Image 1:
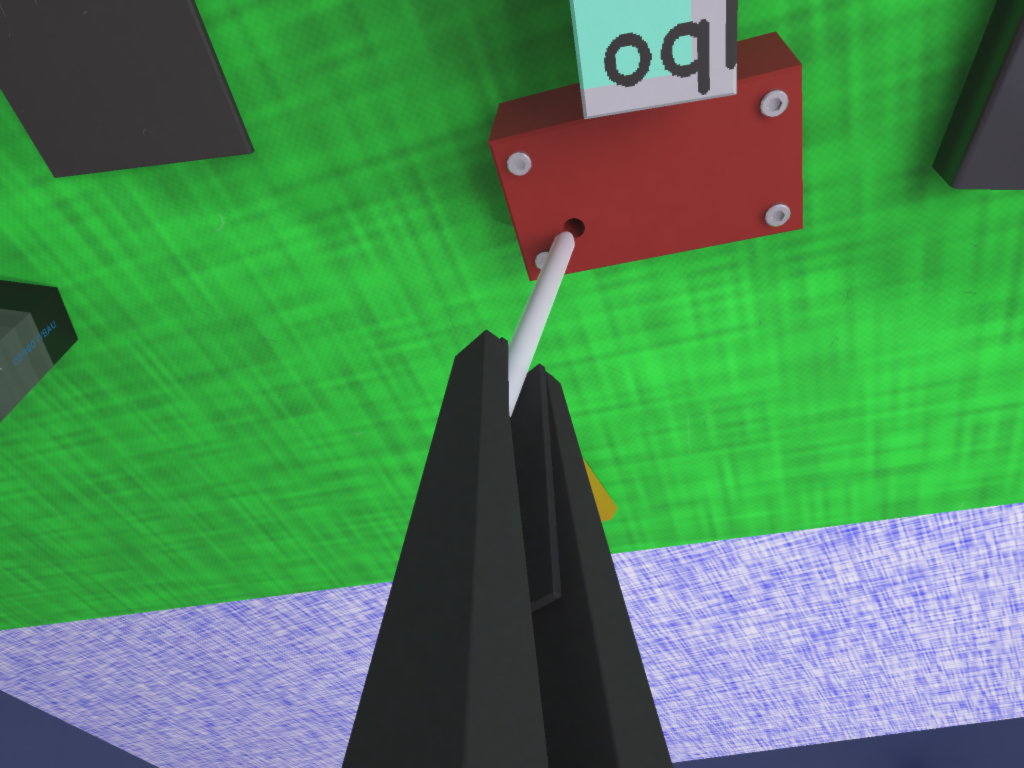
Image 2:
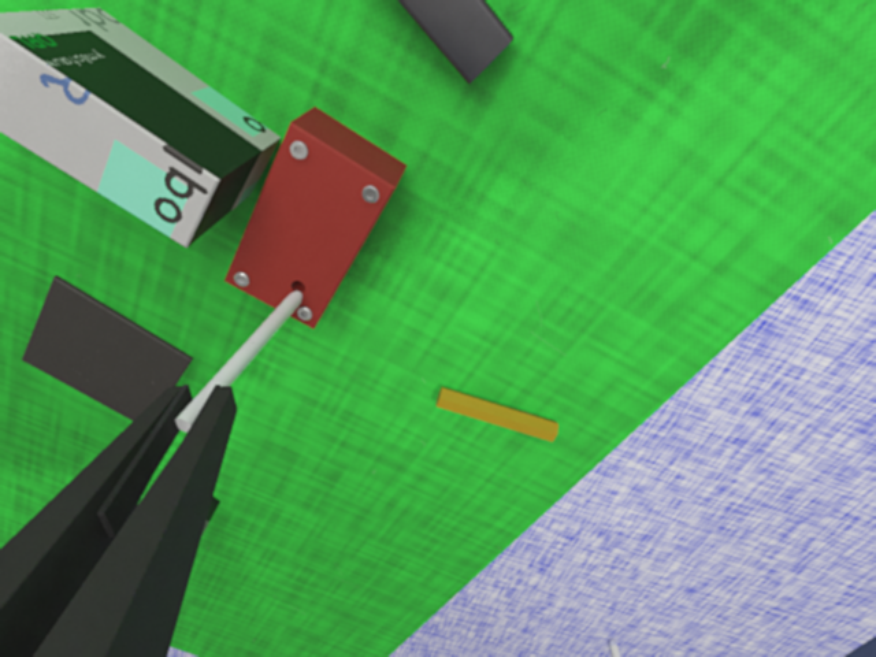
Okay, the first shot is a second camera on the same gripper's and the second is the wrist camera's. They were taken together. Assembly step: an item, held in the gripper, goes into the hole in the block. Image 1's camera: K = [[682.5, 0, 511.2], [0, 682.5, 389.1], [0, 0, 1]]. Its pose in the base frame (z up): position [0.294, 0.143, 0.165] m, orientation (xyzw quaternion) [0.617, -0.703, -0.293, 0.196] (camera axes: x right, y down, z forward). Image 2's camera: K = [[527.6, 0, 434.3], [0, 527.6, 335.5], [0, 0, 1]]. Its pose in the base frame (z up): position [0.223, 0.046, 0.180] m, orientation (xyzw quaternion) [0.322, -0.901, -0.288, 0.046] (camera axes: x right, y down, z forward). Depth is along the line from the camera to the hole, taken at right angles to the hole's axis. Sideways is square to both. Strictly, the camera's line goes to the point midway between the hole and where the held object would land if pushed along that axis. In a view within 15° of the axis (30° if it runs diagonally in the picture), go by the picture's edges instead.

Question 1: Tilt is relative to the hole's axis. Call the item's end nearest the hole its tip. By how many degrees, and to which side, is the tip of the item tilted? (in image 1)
8° to the right
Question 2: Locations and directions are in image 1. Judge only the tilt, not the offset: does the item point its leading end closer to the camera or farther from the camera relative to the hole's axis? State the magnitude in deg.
4° farther
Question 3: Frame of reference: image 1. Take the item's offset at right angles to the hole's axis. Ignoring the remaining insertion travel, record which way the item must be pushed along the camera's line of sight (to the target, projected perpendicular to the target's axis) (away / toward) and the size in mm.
Toward, 1.8 mm
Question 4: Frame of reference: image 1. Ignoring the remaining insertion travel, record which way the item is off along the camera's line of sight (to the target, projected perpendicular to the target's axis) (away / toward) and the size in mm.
Away, 1.8 mm
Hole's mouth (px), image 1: (573, 228)
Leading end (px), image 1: (566, 238)
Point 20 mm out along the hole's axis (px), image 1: (572, 275)
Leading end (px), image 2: (298, 295)
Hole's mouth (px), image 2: (298, 287)
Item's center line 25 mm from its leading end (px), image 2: (261, 336)
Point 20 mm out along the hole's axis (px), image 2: (277, 317)
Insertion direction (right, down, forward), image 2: [0.10, -0.55, 0.83]
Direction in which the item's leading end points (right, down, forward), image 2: [0.25, -0.58, 0.78]
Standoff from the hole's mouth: 1.3 mm
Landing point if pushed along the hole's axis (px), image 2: (299, 293)
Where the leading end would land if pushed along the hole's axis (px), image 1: (566, 235)
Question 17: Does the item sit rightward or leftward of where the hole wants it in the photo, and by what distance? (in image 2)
Rightward, 1.5 mm
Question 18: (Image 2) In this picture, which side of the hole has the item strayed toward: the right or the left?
It has strayed toward the right.
